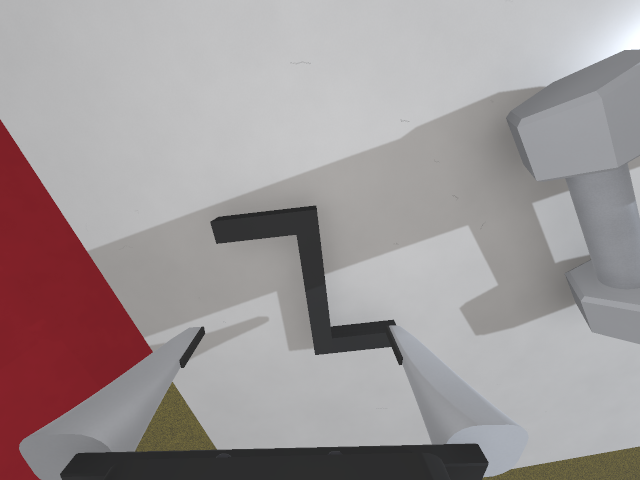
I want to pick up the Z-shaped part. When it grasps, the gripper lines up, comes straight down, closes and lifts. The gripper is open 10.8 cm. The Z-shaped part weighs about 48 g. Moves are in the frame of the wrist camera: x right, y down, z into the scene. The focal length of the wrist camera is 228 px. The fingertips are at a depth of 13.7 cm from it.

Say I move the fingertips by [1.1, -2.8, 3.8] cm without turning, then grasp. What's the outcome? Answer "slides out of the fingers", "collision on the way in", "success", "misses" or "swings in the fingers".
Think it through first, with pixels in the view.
Open fingertips: [244, 273] and [385, 273]
Their height above the table: 0.8 cm
Way in: clear.
The fingers overlap it by 0.6 cm from their tips.
Width at the pads: 1.6 cm
Once gripped, the pads press on it about 5° from head-on.
Weight: about 48 g
Center of mass: [315, 286], 1.3 cm horizontally from the middle of where it's gripped
The pads can hold that.
Answer: success

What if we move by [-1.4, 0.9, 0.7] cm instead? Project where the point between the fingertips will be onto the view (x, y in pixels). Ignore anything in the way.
[275, 339]

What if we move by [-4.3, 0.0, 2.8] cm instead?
[240, 313]

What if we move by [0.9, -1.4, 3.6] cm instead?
[313, 292]
